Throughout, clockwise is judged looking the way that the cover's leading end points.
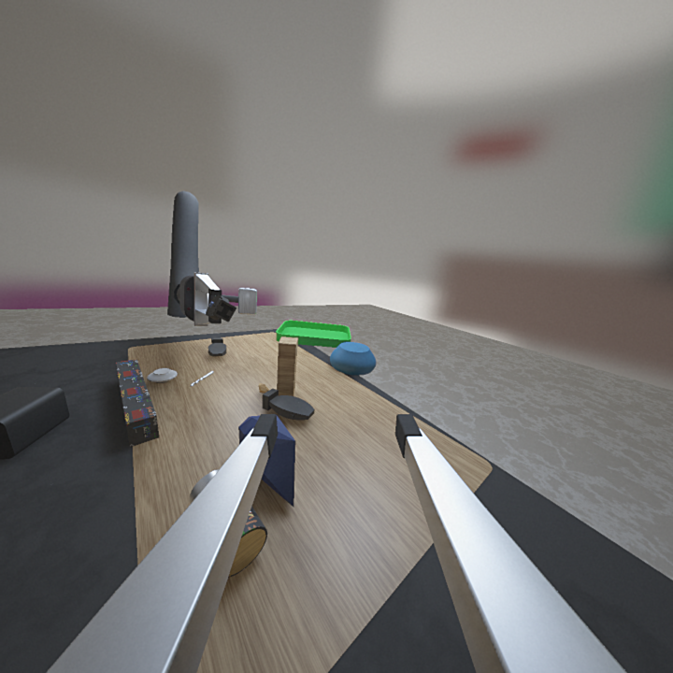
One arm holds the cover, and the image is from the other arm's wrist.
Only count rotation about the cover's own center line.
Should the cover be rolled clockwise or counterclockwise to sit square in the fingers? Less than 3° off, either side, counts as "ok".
Clockwise

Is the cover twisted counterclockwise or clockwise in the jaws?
Counterclockwise
